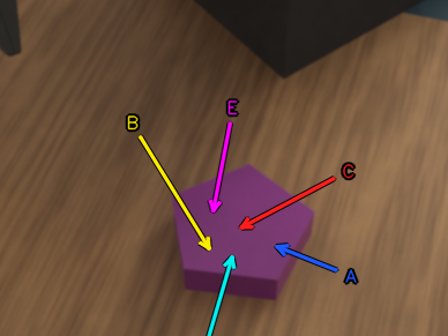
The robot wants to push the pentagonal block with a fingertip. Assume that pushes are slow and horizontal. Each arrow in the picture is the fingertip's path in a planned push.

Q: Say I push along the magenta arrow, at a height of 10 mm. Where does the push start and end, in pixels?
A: From [230, 123] to [213, 210]

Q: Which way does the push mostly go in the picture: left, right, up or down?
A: down

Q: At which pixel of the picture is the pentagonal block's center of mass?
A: [239, 233]

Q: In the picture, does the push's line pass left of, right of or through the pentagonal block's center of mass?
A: Left of it

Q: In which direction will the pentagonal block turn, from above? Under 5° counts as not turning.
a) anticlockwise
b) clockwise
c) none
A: a
